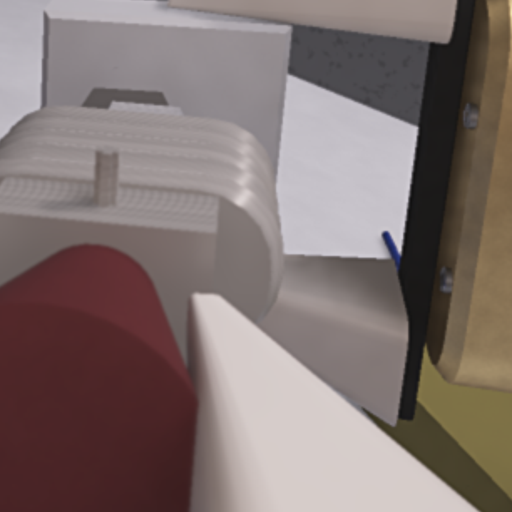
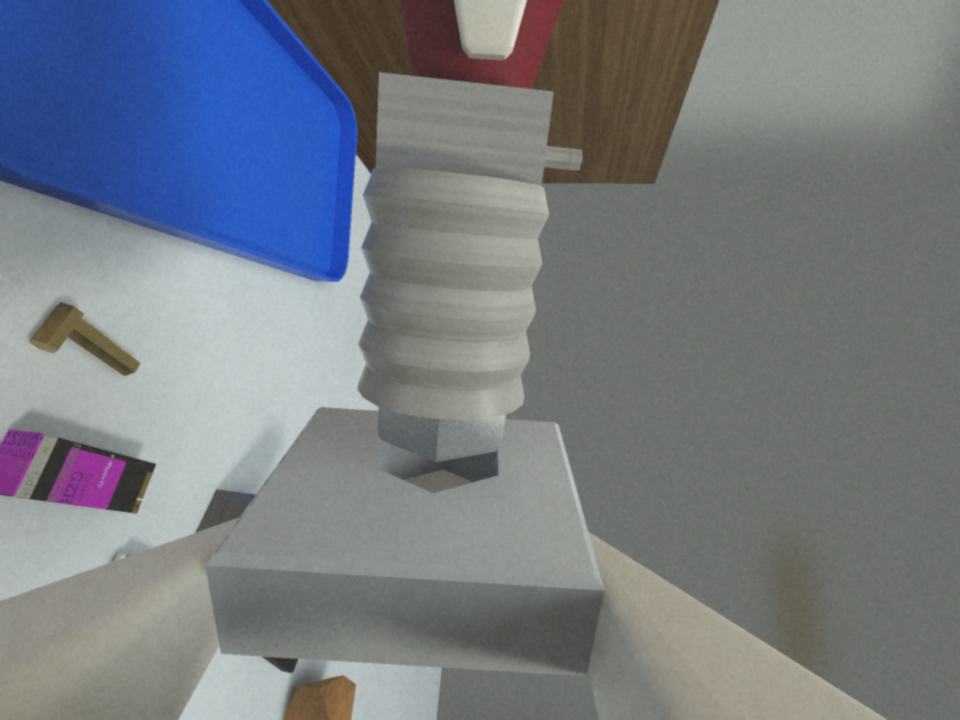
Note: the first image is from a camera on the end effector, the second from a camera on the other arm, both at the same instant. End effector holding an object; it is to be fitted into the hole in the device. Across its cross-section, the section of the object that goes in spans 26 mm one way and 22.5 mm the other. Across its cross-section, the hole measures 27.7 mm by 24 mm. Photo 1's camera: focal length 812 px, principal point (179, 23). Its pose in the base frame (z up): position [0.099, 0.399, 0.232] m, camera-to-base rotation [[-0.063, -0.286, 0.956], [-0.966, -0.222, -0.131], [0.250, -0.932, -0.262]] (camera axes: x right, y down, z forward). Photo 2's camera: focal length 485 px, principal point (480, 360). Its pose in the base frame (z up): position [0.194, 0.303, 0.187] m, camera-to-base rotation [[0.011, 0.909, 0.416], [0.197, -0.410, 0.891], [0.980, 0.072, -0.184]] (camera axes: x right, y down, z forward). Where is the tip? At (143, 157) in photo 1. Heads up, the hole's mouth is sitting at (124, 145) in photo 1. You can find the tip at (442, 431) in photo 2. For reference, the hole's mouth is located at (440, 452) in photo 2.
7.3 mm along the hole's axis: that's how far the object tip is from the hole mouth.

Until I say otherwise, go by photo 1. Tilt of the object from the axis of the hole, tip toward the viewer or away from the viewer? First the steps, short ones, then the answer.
If it were straight, the object would be seen about 22° from end-on
It's seen about 20° from end-on
Its rear end leans 22 - 20 = 2° toward the viewer, so its tip points away from the viewer
=> away

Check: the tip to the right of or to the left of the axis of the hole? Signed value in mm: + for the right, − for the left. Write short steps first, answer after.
Tip at (143, 157), hole at (124, 145)
Gap along the axis ≈ 7.3 mm
Pushed straight in, it lands at (144, 144)
Its miss has a component of 19.4 px to the right
Scale that way ≈ 4.86 px/mm
Offset = 19.4 / 4.86 = 4.0 mm
=> +4.0

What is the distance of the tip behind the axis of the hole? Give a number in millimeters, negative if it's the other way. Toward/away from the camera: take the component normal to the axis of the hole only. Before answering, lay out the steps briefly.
Photo 1: tip at (143, 157), hole at (124, 145)
Photo 2: tip at (442, 431), hole at (440, 452)
Let g be the gap along the axis, d the offset away from photo 1's camera, and s the offset to the right in photo 1
s ≈ 4.0 mm
In photo 1 it looks 1.8 mm out along the axis: 0.36 g + 0.93 d - 0.03 s = 1.8
In photo 2 it looks 4.0 mm out along the axis: 0.85 g + 0.07 d - 0.53 s = 4.0
Solving: g = 7.3 mm, d = -0.7 mm
=> -0.7

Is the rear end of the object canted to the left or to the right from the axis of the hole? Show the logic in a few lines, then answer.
Tip at (143, 157)
50 mm back along its center line: (101, 279)
If it were straight, that would be at (130, 293)
The difference has a component of 30.6 px to the left
At about 7.33 px/mm, that's 30.6 / 7.33 = 4.2 mm
Its rear end leans asin(4.2 / 50) = 5° that way, so its tip points to the right
=> left
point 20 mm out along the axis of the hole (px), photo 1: (118, 184)
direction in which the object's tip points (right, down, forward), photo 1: [0.07, -0.17, 0.98]
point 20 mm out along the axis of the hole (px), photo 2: (444, 362)
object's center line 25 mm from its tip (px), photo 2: (453, 303)
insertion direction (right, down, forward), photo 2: [-0.07, 0.93, 0.36]
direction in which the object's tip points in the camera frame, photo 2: [-0.10, 0.95, 0.28]
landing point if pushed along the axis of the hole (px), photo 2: (440, 463)

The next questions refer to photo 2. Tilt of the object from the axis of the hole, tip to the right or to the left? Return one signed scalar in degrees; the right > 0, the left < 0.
-2

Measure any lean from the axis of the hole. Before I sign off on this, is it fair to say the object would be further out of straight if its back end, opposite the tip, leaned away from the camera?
Yes

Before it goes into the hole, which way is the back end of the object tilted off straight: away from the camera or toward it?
The back end is tilted 5° away from the camera.
